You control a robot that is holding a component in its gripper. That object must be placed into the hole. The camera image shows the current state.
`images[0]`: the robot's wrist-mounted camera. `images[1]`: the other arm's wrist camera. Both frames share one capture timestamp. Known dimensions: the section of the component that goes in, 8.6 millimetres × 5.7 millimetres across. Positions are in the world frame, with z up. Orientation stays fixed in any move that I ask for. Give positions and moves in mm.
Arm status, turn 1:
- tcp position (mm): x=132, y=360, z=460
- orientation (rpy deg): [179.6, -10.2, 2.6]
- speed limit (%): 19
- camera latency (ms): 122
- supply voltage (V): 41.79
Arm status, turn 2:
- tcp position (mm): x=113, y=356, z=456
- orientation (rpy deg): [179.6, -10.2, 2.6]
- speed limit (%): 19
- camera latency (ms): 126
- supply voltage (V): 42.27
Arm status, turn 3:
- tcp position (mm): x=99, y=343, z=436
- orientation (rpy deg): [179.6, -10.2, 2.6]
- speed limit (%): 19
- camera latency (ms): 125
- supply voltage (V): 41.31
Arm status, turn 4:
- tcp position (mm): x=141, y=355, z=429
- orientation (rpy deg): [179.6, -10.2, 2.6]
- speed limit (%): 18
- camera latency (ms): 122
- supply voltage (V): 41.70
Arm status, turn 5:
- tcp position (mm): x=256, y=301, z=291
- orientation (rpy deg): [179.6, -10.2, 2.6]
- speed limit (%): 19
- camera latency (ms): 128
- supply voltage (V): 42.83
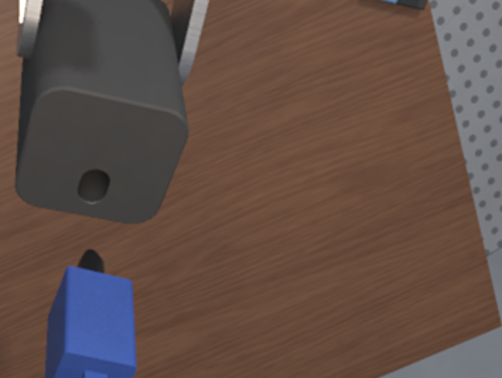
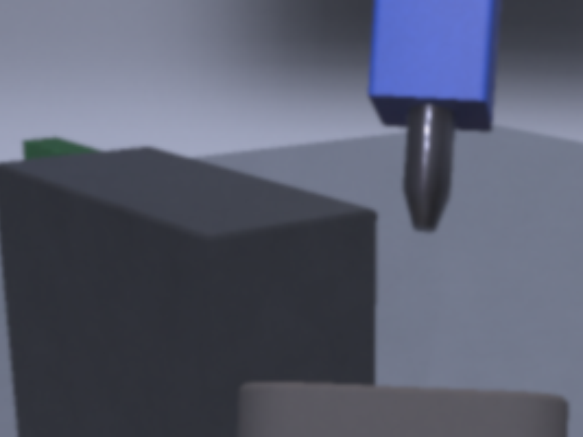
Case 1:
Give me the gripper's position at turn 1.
x=132, y=360, z=460

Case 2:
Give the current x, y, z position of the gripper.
x=256, y=301, z=291
